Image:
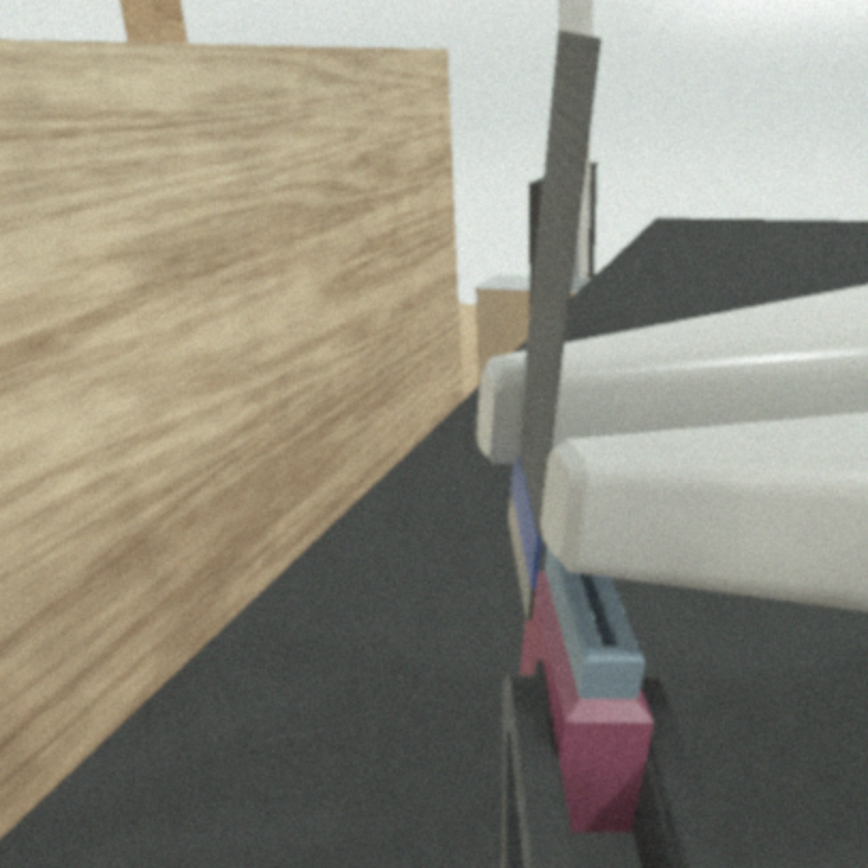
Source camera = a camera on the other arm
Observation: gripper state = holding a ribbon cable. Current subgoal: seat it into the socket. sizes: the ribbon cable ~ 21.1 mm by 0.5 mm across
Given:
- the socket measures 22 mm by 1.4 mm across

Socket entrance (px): (591, 589)
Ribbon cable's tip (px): (519, 565)
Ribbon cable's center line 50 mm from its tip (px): (575, 52)
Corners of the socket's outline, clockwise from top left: (569, 543), (581, 543), (617, 645), (604, 645)
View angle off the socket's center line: 60 degrees
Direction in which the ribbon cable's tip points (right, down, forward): [-0.07, 0.85, 0.51]
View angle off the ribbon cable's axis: 58 degrees
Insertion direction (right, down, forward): [-0.07, 0.88, 0.47]
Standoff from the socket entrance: 2.5 mm
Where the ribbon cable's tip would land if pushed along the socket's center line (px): (517, 584)
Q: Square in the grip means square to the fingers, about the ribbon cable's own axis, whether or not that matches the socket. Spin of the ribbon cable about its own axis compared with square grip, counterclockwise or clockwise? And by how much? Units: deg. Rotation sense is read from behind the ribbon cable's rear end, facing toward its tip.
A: Clockwise, 11 degrees
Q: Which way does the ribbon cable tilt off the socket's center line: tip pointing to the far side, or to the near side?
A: Far side
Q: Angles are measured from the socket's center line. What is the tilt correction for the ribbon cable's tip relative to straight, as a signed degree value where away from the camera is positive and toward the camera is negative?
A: -3°
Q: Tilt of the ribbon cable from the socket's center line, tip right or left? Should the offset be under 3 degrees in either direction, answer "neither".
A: neither
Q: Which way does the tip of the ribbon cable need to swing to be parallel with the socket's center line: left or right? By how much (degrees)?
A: Right, 1 degree
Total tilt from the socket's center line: 3 degrees
